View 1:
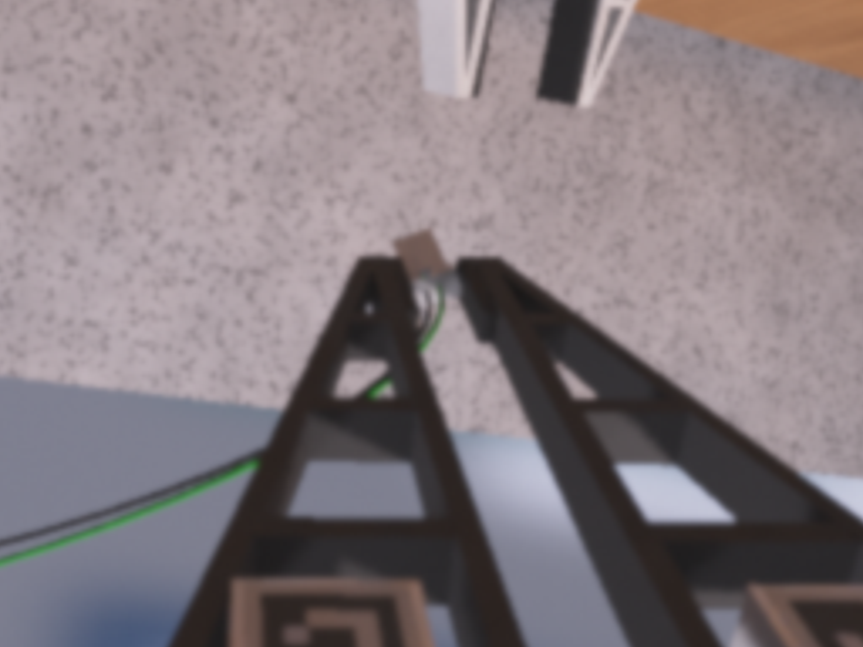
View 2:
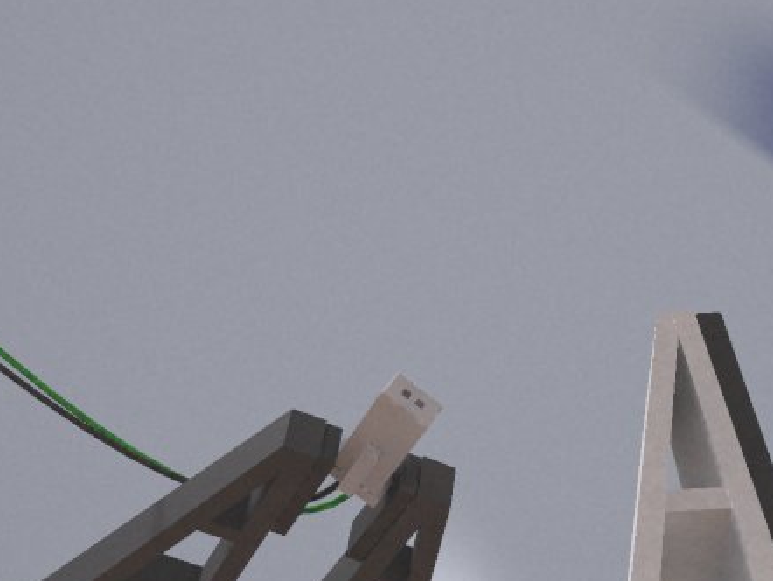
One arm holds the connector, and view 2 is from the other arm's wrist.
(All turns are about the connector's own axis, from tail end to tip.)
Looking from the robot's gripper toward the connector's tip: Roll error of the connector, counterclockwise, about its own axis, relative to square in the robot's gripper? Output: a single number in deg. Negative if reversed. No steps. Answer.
+21.6
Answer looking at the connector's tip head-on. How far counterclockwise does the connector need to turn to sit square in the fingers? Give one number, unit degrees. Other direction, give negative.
+21.6
